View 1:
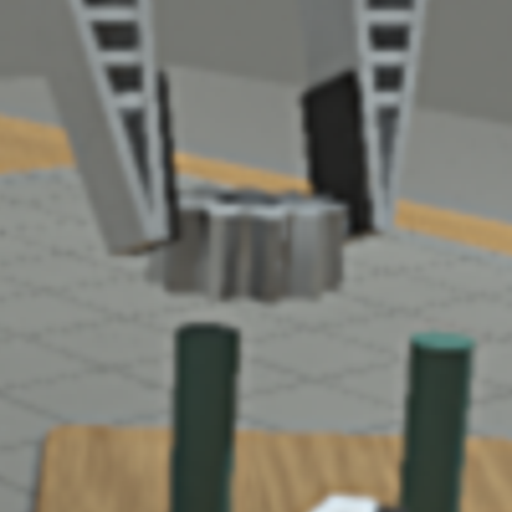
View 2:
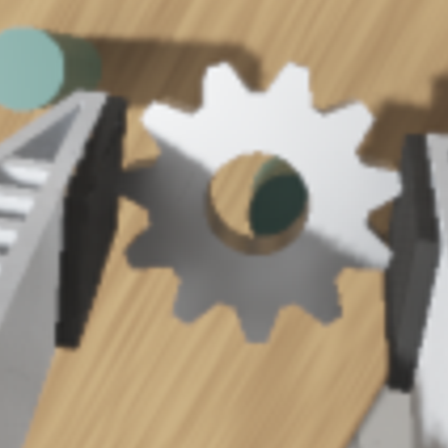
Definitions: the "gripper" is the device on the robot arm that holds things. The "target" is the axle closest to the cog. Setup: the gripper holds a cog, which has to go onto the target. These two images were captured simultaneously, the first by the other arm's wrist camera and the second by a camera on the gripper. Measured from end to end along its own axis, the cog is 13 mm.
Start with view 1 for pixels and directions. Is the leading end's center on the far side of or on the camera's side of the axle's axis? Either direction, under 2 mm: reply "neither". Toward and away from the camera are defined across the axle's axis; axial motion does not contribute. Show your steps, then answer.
Leading end at (244, 283), axle at (208, 331)
Gap along the axis ≈ 8.1 mm
Pushed straight on, it lands at (241, 335)
Its miss has a component of 2.4 px towards the camera
Scale that way ≈ 1.65 px/mm
Offset = 2.4 / 1.65 = 1.5 mm
So: neither

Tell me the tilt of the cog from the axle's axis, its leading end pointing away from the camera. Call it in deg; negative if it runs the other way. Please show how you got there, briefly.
If it were straight, the cog would be seen about 77° from end-on
It's seen about 79° from end-on
Its rear end leans 79 - 77 = 2° away from the camera, so its leading end points towards the camera
So: -2

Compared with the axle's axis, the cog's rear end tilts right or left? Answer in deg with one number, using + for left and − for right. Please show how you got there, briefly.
Leading end at (244, 283)
10 mm back along its center line: (247, 218)
If it were straight, that would be at (247, 219)
The difference has a component of 0.2 px left
At about 6.61 px/mm, that's 0.2 / 6.61 = 0.0 mm
Its rear end leans asin(0.0 / 10) = 0° that way
So: 0
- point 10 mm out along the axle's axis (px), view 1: (211, 267)
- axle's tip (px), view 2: (290, 215)
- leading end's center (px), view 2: (260, 189)
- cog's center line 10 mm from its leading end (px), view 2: (257, 200)
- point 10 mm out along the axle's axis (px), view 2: (292, 225)
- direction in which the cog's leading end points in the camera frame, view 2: [0.06, 0.02, 1.00]
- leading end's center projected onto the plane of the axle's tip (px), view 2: (260, 183)

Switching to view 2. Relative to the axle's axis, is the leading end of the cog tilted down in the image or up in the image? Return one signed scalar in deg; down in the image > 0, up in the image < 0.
-2
